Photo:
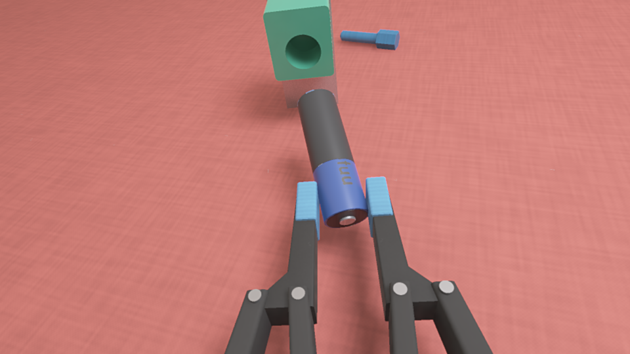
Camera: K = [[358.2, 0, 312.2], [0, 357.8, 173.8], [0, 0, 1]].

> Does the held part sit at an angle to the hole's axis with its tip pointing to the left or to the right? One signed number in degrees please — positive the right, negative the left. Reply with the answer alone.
-12.1

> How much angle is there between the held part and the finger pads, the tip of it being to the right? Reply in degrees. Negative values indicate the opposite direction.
-9.9

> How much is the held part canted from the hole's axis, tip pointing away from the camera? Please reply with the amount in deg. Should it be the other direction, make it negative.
-16.1

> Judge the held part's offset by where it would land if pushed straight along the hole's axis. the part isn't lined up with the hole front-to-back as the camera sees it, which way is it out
back, away from the camera

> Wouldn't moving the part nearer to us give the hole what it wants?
Yes

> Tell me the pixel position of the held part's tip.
(316, 102)

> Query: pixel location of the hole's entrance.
(303, 52)

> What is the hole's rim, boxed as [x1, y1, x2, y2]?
[285, 34, 321, 68]

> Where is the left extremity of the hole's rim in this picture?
(285, 51)

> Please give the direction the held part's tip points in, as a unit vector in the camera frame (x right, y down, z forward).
[-0.19, -0.85, 0.49]

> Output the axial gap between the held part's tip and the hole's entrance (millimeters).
37.3 mm

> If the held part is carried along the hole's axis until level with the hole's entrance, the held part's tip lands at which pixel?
(316, 69)

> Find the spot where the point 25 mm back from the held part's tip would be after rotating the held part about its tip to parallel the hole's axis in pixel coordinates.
(316, 129)
